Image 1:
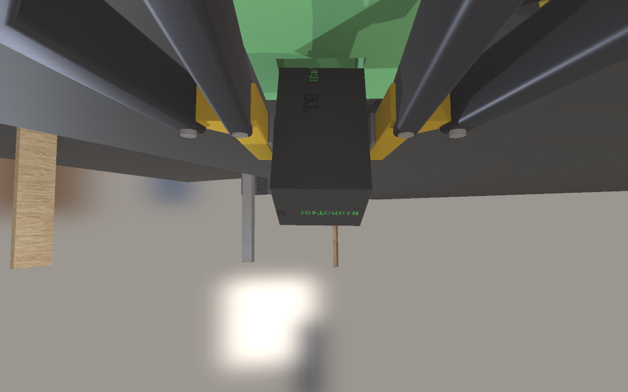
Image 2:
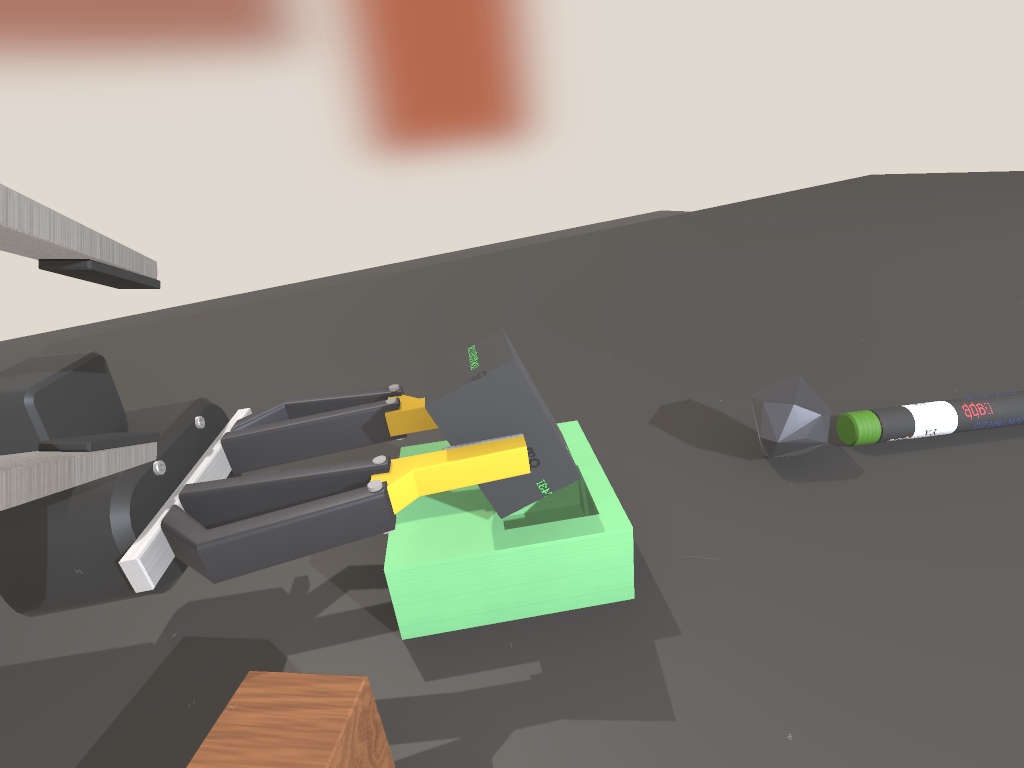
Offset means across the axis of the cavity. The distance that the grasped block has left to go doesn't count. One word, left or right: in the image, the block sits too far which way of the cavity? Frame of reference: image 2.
left

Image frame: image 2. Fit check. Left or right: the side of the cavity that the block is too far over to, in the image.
Left

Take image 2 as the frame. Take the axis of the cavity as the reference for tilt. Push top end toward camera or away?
away

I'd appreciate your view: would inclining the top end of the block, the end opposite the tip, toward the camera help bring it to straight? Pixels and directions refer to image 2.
No

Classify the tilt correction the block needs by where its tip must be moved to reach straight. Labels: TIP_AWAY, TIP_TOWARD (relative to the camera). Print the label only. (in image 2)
TIP_TOWARD

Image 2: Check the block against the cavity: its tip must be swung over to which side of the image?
Left

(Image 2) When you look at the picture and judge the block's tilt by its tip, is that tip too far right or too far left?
The tip is too far right.
